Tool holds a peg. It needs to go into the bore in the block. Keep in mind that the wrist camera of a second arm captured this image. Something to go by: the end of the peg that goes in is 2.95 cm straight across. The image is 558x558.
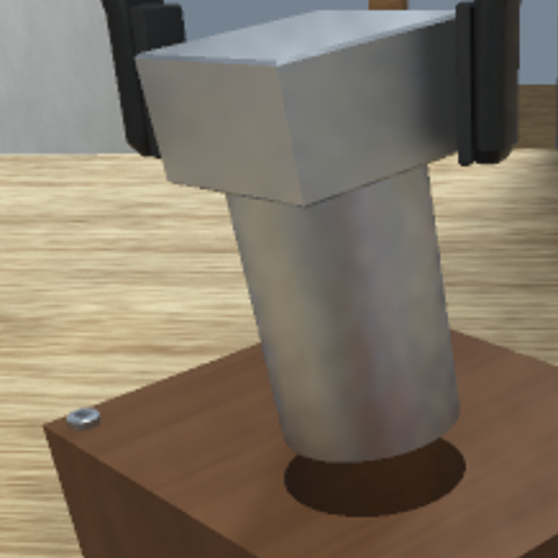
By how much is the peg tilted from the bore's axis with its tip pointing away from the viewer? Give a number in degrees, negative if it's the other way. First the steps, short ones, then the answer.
Tip at [371, 420]
50 mm back along its center line: [310, 88]
If it were straight, that would be at [336, 87]
The difference has a component of 1.9 px away from the viewer
At about 1.47 px/mm, that's 1.9 / 1.47 = 1.3 mm
Its back end leans asin(1.3 / 50) = 1° that way, so its tip points toward the viewer
Final answer: -1
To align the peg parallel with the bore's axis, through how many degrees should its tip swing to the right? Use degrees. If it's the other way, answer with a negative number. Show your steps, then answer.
Tip at [371, 420]
50 mm back along its center line: [310, 88]
If it were straight, that would be at [336, 87]
The difference has a component of 26.6 px to the left
At about 7.28 px/mm, that's 26.6 / 7.28 = 3.7 mm
Its back end leans asin(3.7 / 50) = 4° that way, so its tip points to the right
Final answer: -4
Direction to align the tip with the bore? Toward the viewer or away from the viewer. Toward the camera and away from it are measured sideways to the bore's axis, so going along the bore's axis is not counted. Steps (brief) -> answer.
Tip at [371, 420], bore at [374, 469]
Gap along the axis ≈ 5.5 mm
Pushed straight in, it lands at [374, 449]
Its miss has a component of 20.1 px away from the viewer
Scale that way ≈ 2.85 px/mm
Offset = 20.1 / 2.85 = 7.1 mm
Final answer: Toward
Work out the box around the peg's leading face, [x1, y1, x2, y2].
[283, 382, 459, 462]
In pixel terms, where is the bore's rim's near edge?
[379, 516]
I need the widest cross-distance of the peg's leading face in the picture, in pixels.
178 px
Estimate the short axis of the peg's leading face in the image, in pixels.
75 px
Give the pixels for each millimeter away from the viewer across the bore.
2.9
